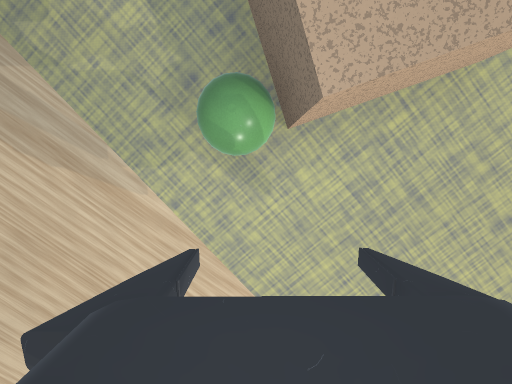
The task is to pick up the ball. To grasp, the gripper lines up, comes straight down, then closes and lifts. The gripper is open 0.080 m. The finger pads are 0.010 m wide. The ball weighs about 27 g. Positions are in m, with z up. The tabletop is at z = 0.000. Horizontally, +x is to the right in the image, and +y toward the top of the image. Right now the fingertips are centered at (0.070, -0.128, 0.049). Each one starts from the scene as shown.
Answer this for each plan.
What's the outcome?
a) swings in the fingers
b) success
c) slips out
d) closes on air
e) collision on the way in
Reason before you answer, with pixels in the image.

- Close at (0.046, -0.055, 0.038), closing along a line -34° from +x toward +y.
Open fingertips: (160, 61) and (295, 154)
Their height above the table: 0.038 m
Way in: clear.
The fingers overlap it by 0.006 m from their tips.
They meet a corner or a slope.
That's too steep for friction to hold.
Answer: c

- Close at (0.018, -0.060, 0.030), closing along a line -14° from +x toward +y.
Open fingertips: (108, 102) and (252, 140)
Their height above the table: 0.030 m
Way in: a finger hits the ball at (255, 130).
Answer: e
